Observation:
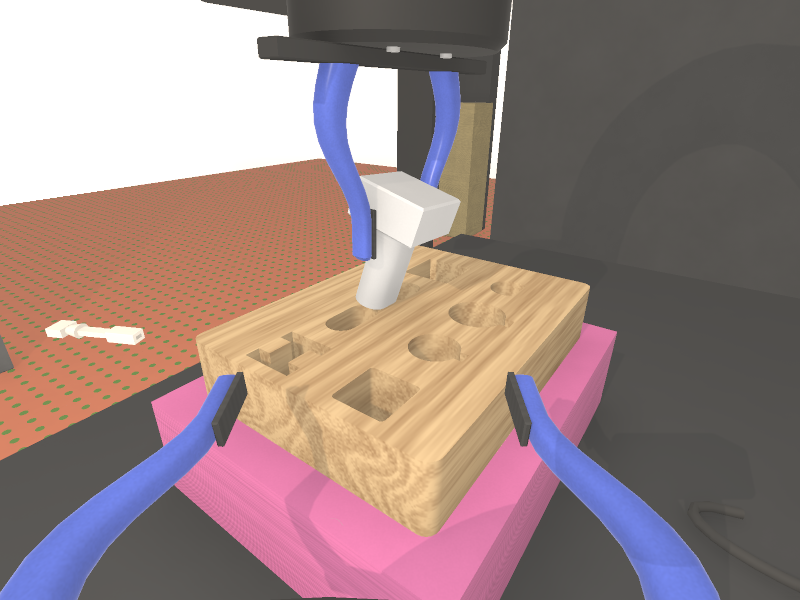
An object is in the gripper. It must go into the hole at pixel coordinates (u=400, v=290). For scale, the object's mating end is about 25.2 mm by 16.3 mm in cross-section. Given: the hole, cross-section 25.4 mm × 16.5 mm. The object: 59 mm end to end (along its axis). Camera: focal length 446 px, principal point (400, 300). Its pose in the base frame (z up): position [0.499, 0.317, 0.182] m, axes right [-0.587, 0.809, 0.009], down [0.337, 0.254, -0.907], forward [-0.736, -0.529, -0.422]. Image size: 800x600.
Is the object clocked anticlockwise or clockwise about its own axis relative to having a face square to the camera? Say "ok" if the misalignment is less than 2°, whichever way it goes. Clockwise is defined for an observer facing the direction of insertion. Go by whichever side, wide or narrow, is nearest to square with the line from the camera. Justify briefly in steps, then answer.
Across its tip, its midline runs from (364, 289) to (389, 305)
Square to the camera, that would run from (361, 292) to (391, 302)
So it's rolled about 28° clockwise
Answer: Clockwise
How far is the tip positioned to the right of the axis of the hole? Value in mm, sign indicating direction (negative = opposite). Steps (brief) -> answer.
Tip at (376, 297), hole at (400, 290)
Gap along the axis ≈ 2.8 mm
Pushed straight in, it lands at (376, 302)
Its miss has a component of 23.8 px to the left
Scale that way ≈ 1.89 px/mm
Offset = 23.8 / 1.89 = 12.6 mm
Answer: -12.6
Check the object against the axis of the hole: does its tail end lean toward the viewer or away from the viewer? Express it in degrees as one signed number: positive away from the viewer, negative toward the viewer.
-6
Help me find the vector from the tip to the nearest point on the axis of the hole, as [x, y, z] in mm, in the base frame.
[-19.4, 1.0, 0.0]
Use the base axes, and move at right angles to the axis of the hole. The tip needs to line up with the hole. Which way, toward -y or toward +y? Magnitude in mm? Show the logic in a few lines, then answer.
Move to the right ≈ 12.6 mm, along [-0.61, 0.80, 0.00]
Move away from the viewer ≈ 14.8 mm, along [-0.80, -0.61, 0.00]
y: 12.6 × 0.8 + 14.8 × -0.61 = 1.1 mm
Answer: +y, 1.1 mm
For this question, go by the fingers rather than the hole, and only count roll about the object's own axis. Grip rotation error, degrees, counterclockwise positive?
+6°
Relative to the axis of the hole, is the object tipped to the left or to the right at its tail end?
Right
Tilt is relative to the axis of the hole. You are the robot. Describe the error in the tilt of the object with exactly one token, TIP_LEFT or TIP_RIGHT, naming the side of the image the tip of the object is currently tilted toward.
TIP_LEFT
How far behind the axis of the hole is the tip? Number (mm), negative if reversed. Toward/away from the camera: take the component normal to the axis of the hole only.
-14.8
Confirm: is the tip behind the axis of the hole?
No
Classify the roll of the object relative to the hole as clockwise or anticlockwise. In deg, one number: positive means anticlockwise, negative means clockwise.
3
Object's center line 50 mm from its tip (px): (405, 207)
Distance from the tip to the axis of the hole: 19.4 mm
